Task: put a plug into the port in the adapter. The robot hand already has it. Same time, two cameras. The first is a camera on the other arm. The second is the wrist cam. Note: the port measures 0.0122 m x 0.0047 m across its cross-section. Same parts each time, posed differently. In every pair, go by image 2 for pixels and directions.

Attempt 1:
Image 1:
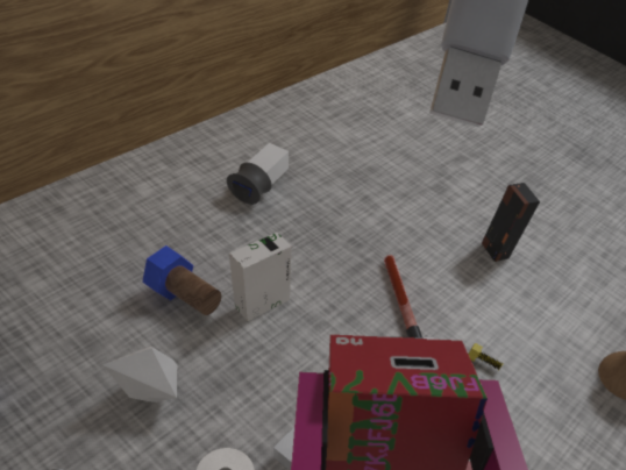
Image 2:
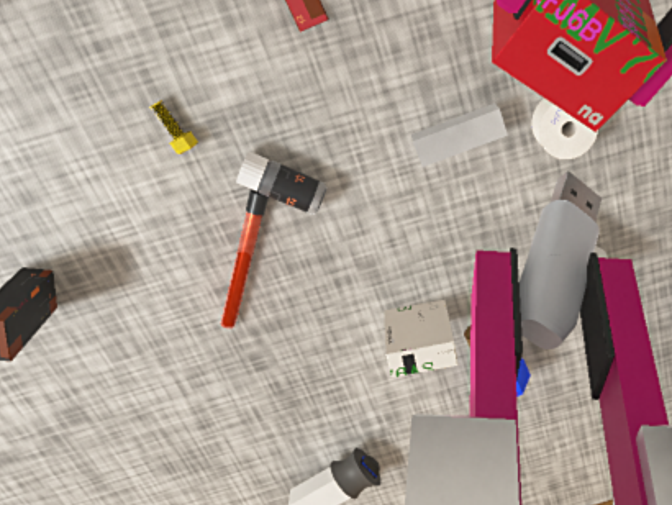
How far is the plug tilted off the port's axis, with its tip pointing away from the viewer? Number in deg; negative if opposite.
0

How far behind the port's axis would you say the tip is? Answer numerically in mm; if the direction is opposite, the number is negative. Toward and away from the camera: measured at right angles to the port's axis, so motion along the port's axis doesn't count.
1.0

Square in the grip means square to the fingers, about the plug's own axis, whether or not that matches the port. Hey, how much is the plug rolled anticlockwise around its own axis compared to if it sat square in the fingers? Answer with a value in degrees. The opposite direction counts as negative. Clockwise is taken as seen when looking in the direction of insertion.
-31
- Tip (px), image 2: (579, 188)

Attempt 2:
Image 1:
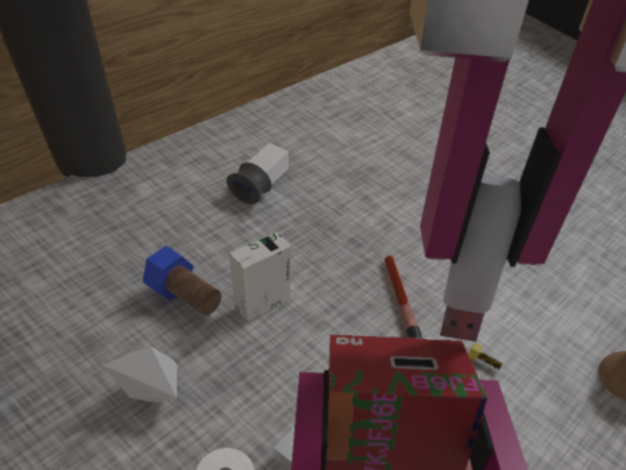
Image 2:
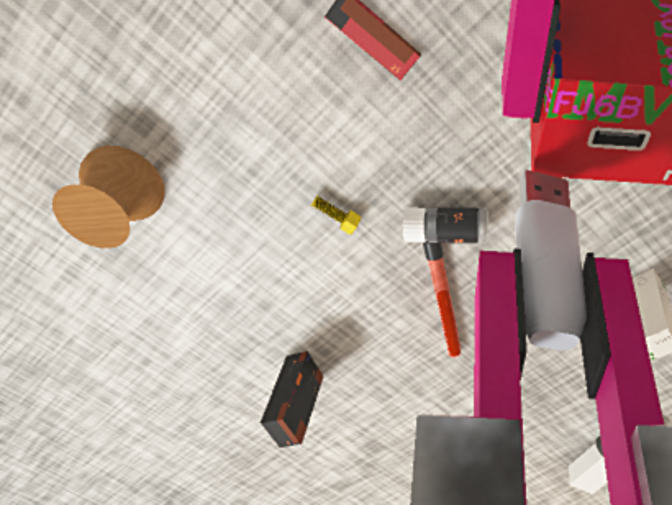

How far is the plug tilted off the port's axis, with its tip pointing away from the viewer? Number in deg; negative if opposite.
6

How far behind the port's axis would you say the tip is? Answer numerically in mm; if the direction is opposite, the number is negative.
9.3

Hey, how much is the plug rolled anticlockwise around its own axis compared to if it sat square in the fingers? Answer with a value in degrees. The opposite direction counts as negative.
-13
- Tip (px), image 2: (543, 179)

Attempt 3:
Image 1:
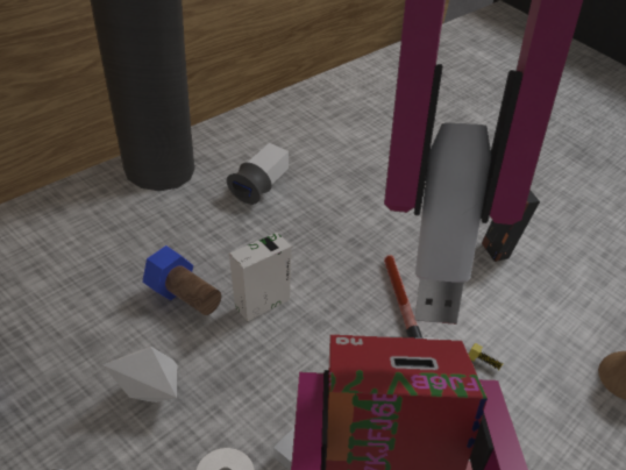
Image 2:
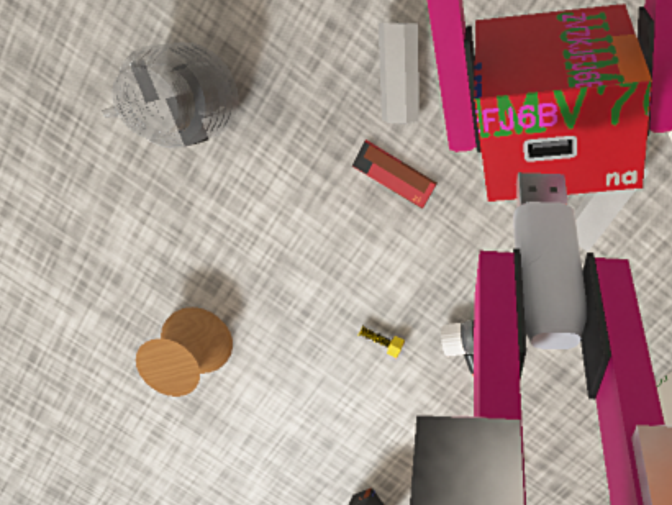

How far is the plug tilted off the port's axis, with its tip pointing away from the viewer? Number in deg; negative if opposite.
-10

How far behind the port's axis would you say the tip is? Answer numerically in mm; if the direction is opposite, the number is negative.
-1.8

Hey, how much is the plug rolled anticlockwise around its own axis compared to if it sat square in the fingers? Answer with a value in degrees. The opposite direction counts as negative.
0
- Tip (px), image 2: (540, 178)

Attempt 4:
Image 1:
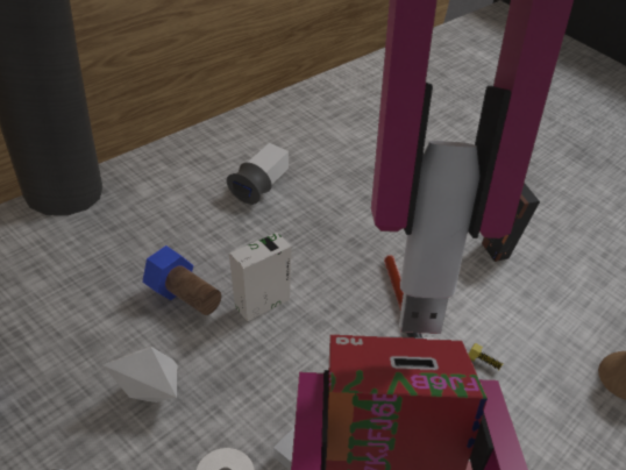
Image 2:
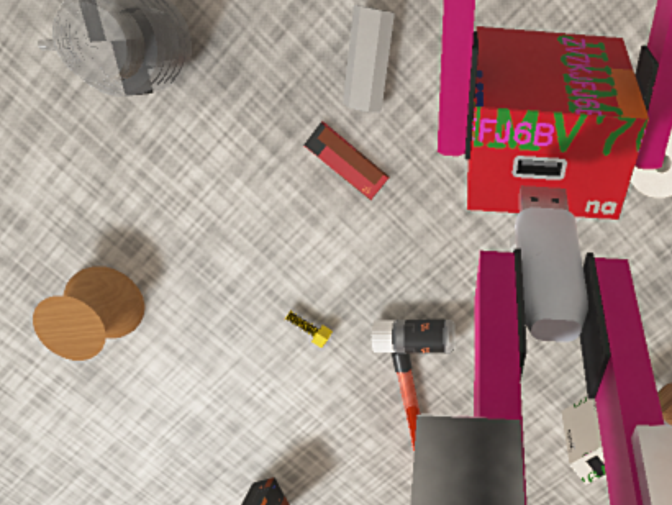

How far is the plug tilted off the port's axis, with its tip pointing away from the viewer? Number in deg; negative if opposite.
0

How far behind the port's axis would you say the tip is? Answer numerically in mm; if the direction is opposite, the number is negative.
0.0

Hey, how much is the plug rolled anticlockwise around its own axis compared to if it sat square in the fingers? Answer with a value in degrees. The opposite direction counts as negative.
0
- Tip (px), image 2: (542, 193)

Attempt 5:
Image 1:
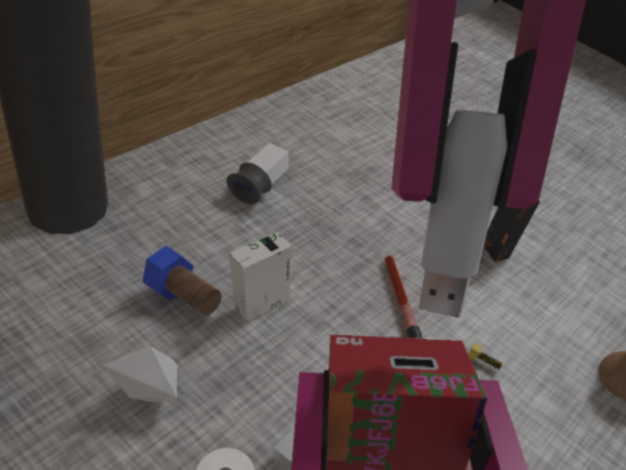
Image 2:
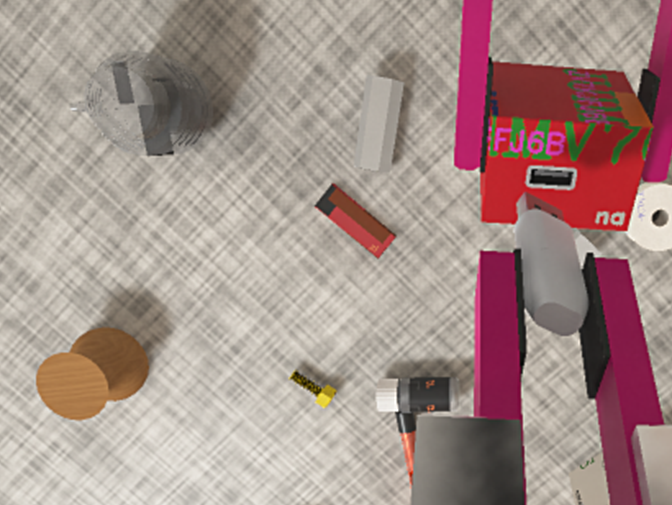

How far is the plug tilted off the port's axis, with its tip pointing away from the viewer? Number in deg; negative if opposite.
0

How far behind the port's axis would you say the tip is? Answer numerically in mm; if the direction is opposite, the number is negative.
-1.4

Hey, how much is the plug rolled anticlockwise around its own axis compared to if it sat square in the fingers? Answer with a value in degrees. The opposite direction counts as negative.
-26
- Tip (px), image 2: (539, 207)

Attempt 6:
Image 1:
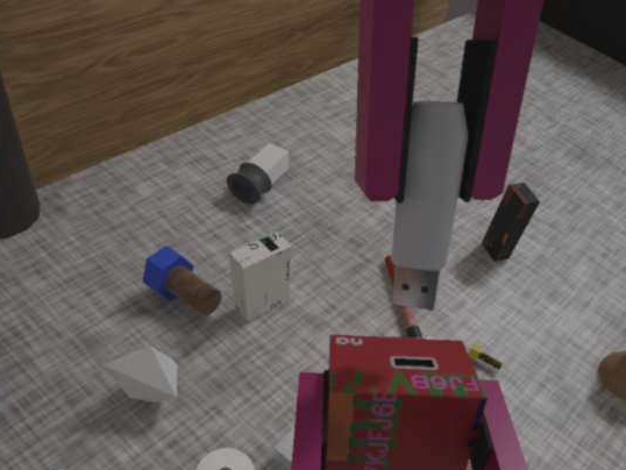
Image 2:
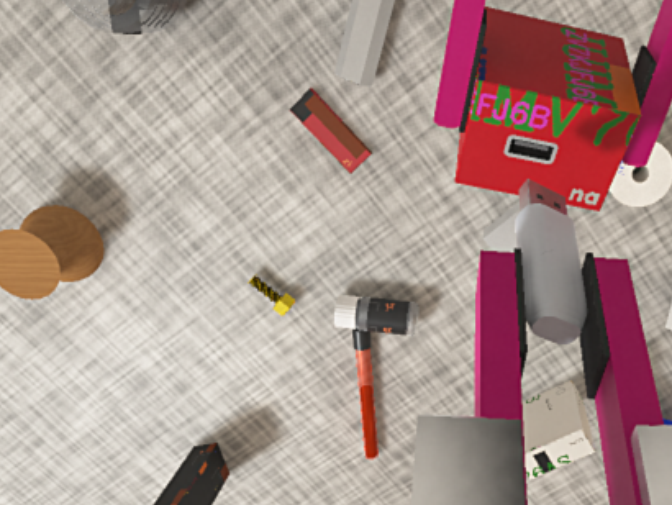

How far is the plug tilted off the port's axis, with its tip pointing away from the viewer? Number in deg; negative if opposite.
-1

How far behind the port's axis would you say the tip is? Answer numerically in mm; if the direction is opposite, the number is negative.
1.0

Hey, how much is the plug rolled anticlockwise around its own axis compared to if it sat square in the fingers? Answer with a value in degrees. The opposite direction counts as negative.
-25
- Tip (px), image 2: (542, 193)
